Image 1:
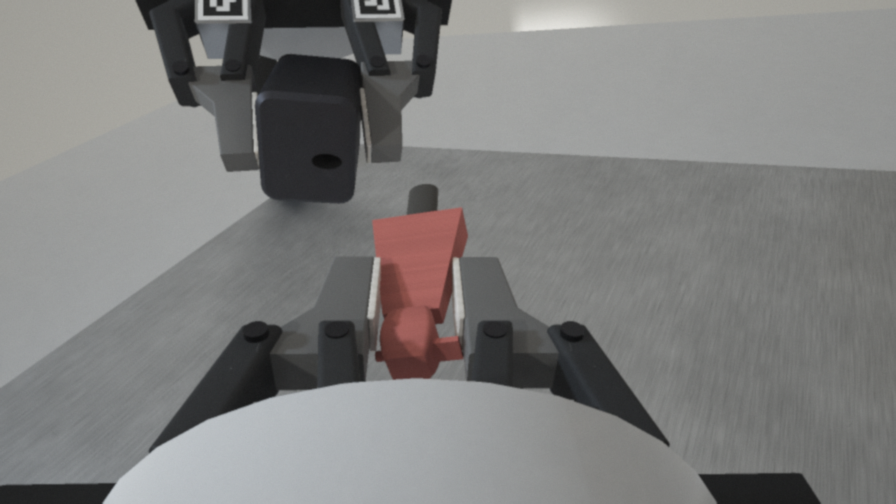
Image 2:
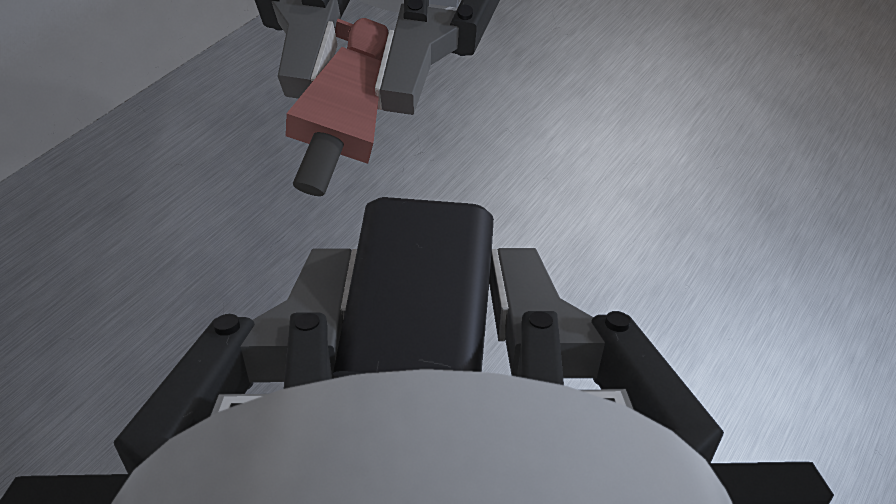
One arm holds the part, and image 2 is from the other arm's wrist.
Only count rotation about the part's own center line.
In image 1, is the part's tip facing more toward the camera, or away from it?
away

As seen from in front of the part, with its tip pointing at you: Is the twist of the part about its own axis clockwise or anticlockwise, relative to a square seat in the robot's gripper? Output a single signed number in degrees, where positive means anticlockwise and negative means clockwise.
-13

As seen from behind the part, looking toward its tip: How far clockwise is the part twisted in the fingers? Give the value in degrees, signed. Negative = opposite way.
-13
